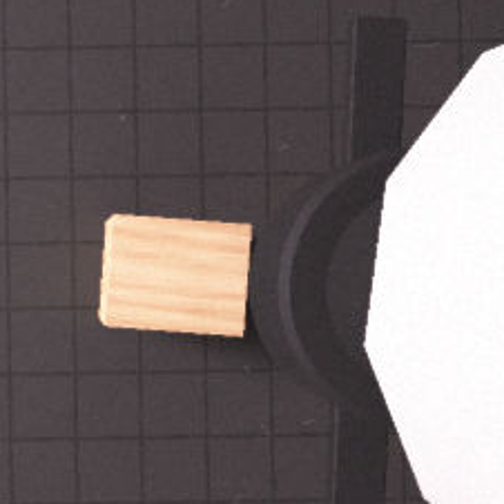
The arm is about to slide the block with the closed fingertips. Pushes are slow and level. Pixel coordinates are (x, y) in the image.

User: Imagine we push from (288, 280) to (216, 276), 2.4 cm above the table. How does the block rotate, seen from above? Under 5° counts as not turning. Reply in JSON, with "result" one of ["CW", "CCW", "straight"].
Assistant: {"result": "straight"}
